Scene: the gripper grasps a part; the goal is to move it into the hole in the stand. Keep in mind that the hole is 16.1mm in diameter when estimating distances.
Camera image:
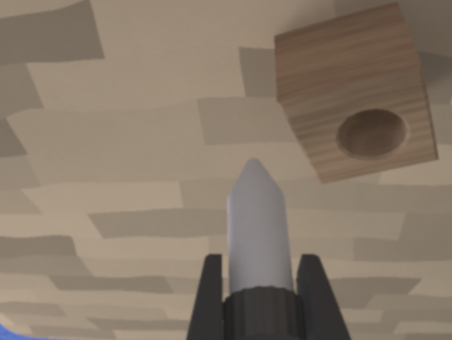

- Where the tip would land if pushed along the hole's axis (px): (253,161)
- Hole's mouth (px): (373,136)
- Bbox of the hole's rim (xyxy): [339, 111, 407, 158]
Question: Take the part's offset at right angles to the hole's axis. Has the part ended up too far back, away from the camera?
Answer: Yes
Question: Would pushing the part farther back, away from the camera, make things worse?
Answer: Yes
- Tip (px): (253,162)
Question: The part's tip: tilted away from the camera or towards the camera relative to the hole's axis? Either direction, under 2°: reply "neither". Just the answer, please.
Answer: Away
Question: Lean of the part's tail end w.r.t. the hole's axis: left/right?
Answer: Right
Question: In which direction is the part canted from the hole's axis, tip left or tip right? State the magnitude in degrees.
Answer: Left, 4°
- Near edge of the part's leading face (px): (252,158)
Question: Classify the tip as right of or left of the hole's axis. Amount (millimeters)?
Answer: Left, 28.7 mm
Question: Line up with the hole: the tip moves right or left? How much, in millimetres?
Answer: Right, 28.7 mm
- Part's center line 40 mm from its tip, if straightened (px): (250,317)
